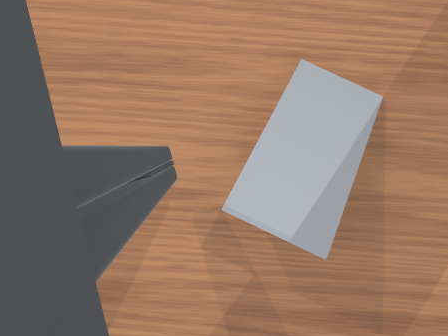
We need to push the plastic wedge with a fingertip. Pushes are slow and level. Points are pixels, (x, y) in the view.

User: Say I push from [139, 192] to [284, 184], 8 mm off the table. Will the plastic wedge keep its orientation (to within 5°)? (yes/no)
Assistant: no
